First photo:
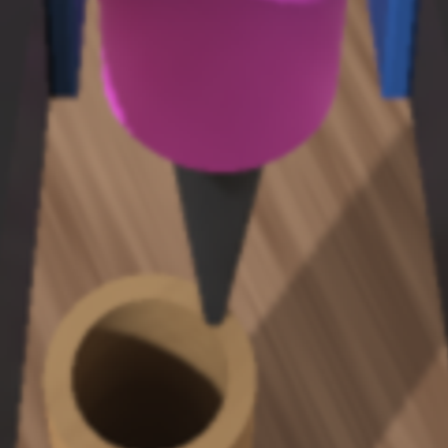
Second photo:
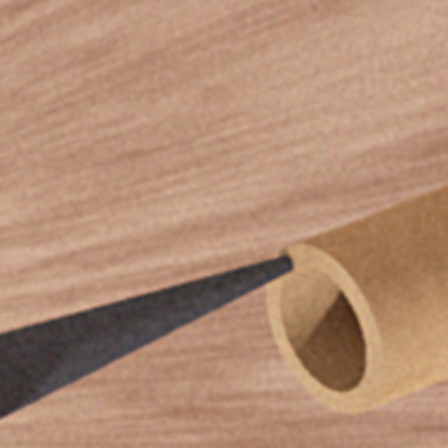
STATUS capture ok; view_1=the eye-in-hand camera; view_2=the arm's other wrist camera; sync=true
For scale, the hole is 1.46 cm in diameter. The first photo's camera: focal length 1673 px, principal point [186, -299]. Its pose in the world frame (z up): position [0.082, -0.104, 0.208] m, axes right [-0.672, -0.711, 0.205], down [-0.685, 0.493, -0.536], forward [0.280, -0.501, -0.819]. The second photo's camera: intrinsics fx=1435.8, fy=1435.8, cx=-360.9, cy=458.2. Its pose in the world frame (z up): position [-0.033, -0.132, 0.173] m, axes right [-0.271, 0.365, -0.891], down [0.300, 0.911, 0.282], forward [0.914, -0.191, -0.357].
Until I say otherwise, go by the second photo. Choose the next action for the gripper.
Move the gripped dispenser 8.1 mm down in the image. Then guide it straight in.
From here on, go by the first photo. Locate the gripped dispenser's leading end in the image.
[214, 316]
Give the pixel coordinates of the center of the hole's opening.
[149, 374]
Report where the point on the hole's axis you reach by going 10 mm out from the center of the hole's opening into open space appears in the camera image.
[148, 325]
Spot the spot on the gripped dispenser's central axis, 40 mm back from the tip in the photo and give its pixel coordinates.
[220, 82]
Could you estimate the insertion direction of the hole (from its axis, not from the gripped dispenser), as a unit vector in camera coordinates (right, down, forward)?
[0.00, 0.71, 0.70]
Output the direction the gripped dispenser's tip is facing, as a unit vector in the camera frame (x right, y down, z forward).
[0.00, 0.71, 0.70]
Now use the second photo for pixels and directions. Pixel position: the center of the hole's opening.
[321, 329]
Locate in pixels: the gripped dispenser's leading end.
[288, 263]
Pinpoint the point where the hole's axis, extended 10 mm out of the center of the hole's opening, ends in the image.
[238, 362]
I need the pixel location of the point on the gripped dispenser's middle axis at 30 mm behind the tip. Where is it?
[38, 359]
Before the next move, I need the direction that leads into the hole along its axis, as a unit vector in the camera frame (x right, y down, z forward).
[0.93, -0.36, 0.07]
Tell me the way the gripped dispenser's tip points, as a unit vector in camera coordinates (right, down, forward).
[0.93, -0.36, 0.07]
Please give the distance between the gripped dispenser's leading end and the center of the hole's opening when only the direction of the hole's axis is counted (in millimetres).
0.2 mm
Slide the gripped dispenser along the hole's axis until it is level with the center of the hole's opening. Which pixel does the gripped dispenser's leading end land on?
[289, 262]
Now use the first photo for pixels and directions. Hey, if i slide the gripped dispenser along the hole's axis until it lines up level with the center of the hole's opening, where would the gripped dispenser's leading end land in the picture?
[214, 317]
